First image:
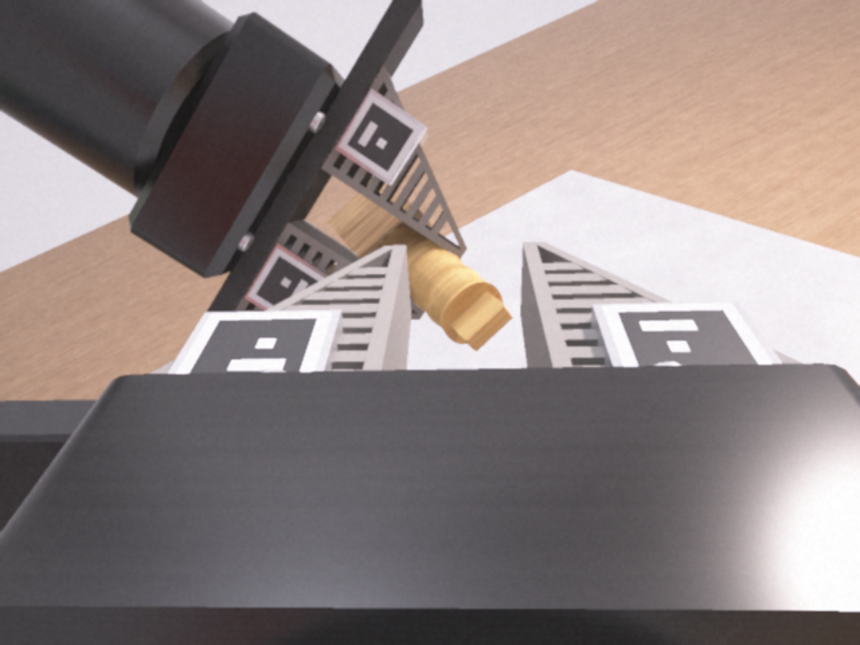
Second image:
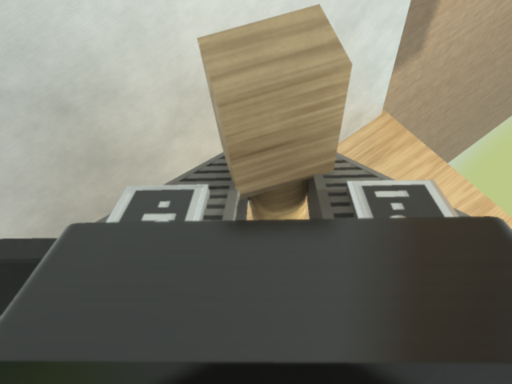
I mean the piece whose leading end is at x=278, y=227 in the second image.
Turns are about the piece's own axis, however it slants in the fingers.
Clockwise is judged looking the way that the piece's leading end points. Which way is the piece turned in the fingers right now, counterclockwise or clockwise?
Counterclockwise

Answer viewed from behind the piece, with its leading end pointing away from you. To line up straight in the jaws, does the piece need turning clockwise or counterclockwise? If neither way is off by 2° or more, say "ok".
Clockwise

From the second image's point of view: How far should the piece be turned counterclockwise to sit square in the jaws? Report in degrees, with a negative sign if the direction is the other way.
-17
